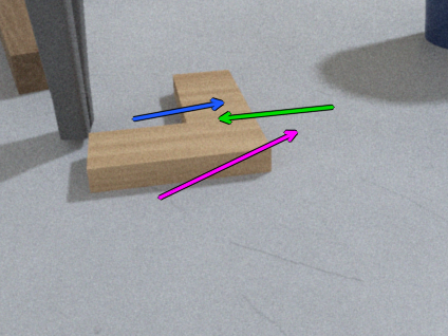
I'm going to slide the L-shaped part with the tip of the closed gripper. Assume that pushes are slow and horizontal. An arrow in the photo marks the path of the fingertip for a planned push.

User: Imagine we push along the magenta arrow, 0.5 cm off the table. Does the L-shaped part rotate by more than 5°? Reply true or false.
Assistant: true
